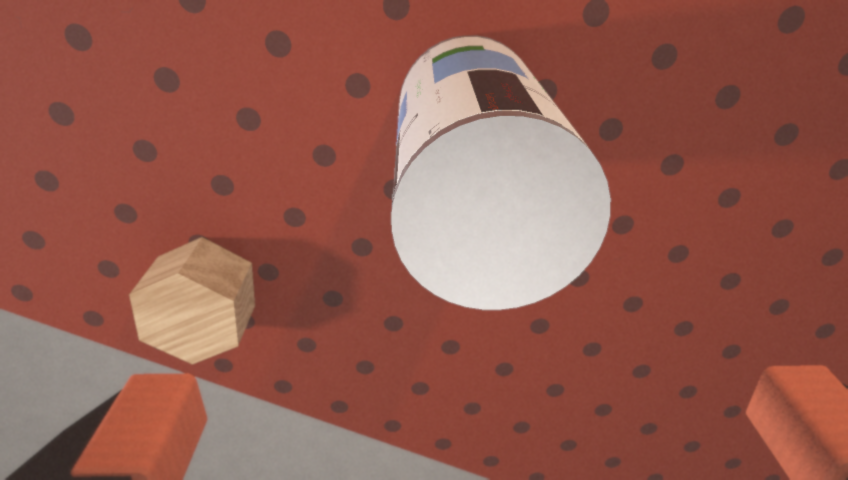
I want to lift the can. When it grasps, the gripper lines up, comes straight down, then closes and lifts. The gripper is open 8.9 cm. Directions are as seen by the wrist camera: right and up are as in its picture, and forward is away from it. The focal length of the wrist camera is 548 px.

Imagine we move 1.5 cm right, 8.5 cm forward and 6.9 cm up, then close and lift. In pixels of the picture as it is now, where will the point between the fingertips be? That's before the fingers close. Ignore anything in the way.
(498, 100)

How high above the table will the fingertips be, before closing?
9.5 cm

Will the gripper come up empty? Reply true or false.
true
